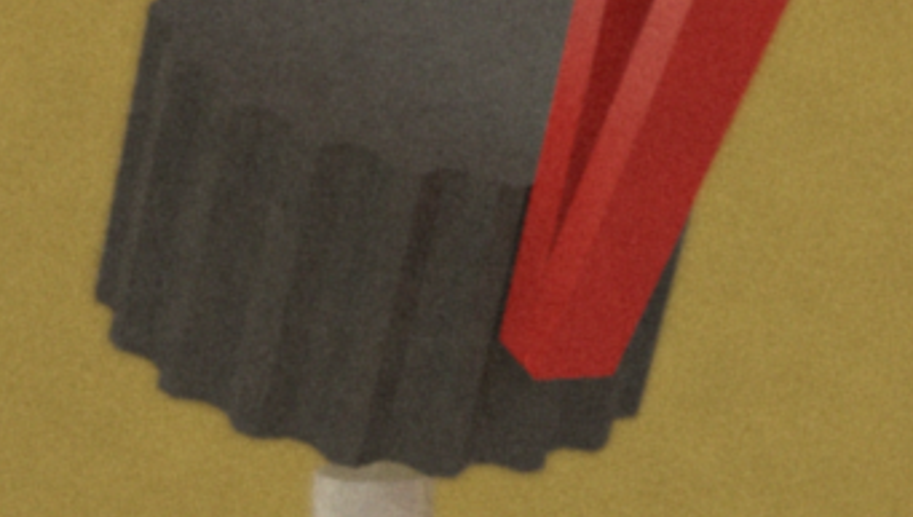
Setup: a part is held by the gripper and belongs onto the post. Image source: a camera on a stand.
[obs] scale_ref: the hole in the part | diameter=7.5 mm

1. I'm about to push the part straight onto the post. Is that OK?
No. Tilt the part's rear end 10° left and 19° away from the camera, pivoting on its leading end. Then slide it straight on.
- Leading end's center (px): (374, 333)
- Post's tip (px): (374, 471)
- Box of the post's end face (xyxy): [314, 460, 434, 482]
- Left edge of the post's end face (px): (314, 471)
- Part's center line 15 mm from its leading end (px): (424, 114)
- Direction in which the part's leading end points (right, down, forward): [-0.27, 0.87, 0.40]
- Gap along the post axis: 8.5 mm
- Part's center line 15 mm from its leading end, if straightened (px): (378, 87)
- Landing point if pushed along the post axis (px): (372, 471)
